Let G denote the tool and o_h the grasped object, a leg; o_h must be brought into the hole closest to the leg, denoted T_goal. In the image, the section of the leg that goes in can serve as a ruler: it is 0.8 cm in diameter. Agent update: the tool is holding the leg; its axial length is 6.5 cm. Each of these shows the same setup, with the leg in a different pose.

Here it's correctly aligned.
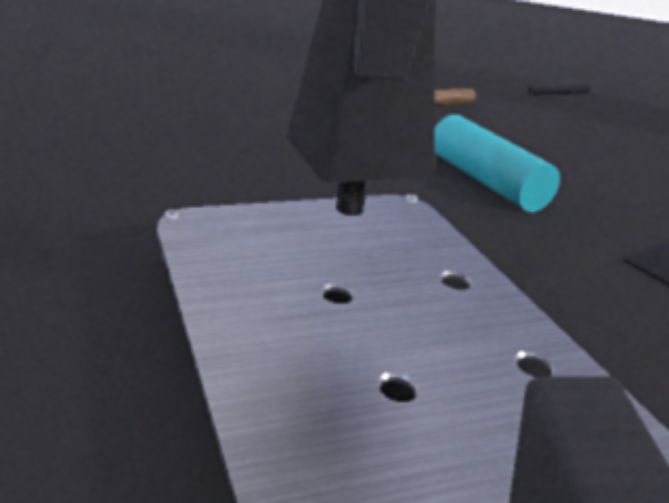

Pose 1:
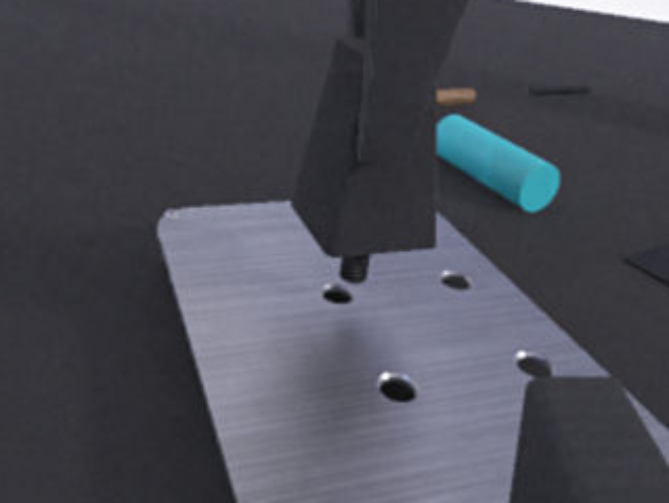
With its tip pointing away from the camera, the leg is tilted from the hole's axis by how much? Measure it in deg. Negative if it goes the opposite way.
-1

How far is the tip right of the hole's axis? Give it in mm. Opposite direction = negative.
3

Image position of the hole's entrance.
(337, 293)

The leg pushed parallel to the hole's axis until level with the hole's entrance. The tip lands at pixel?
(348, 302)

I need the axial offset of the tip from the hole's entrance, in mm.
8

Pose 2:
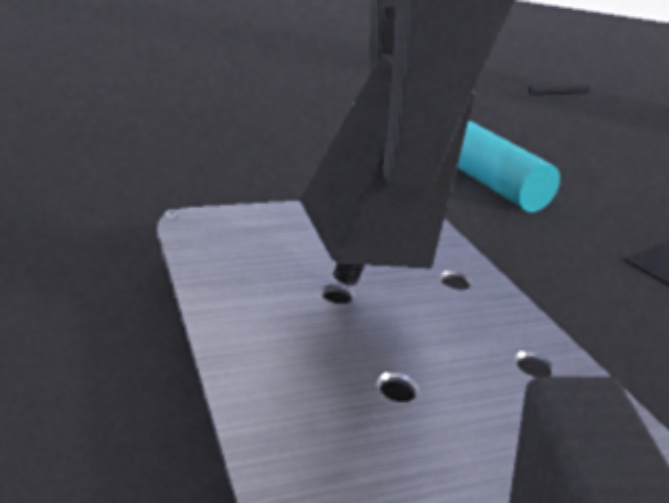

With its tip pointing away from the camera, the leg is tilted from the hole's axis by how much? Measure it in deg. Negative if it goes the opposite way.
1

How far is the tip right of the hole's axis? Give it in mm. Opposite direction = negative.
2

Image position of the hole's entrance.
(337, 293)

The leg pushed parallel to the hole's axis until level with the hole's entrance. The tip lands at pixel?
(343, 288)

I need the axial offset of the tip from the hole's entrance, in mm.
4

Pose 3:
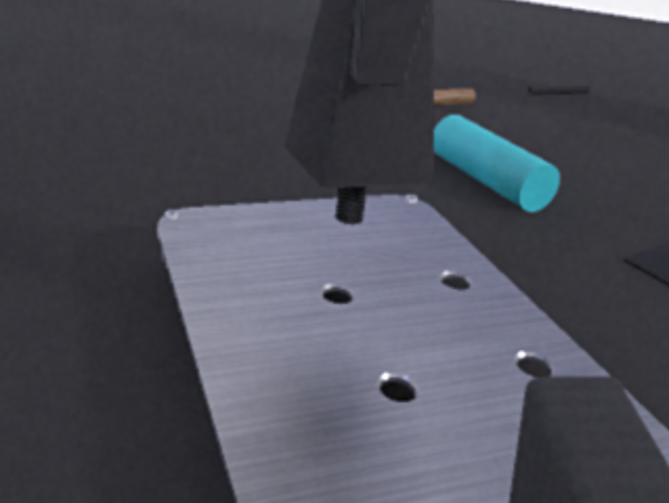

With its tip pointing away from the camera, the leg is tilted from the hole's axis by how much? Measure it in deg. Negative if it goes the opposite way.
-3

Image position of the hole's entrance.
(337, 293)

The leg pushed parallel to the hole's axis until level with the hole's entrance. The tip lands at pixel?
(337, 299)

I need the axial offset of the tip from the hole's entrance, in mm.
26

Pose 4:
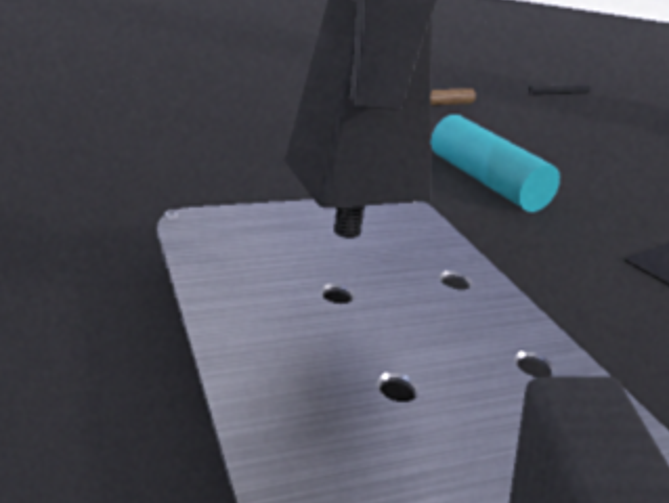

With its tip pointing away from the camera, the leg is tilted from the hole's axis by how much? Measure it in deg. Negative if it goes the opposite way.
0

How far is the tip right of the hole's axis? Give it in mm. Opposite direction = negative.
0

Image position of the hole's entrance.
(337, 293)

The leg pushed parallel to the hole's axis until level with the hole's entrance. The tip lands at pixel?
(338, 293)

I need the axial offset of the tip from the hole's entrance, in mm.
20

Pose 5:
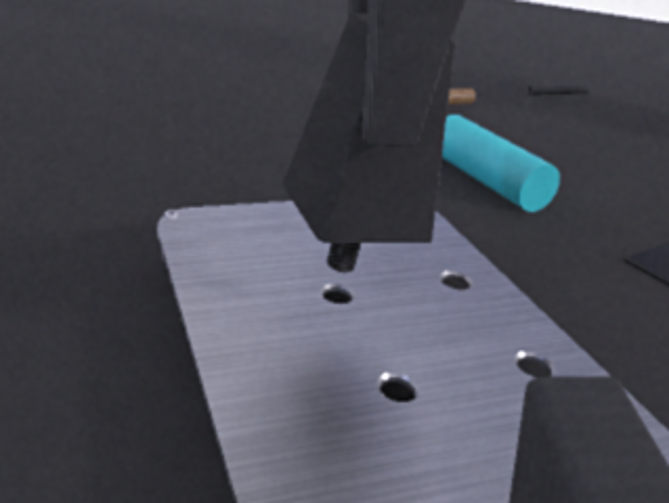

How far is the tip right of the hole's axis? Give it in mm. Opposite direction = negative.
0

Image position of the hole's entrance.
(337, 293)

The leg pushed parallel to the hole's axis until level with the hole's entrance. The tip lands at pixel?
(333, 314)

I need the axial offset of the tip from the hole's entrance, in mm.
16

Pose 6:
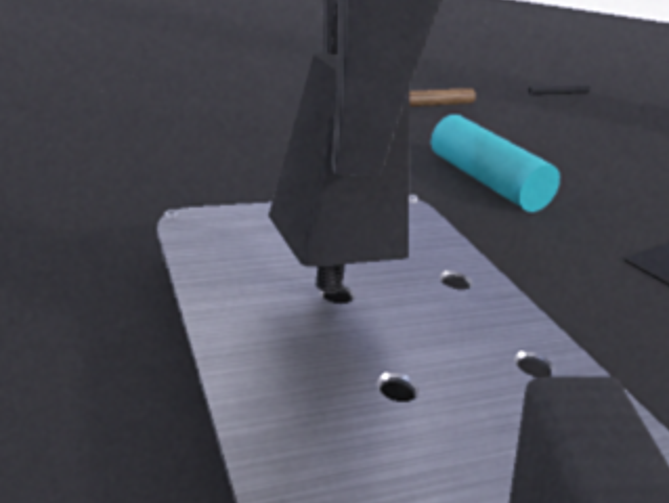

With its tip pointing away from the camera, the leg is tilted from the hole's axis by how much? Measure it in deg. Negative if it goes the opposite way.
-2

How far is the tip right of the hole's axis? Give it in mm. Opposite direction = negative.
-3

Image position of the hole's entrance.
(337, 293)

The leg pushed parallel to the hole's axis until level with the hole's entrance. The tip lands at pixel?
(327, 294)

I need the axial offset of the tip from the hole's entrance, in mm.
3

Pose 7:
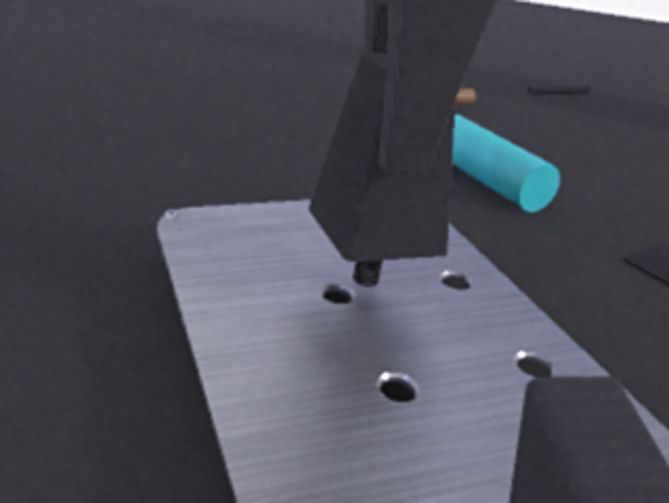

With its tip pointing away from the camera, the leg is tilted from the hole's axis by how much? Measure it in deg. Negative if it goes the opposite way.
-1

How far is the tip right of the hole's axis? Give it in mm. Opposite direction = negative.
7

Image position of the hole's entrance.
(337, 293)

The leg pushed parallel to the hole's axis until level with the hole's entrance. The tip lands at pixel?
(363, 289)

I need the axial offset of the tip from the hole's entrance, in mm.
3
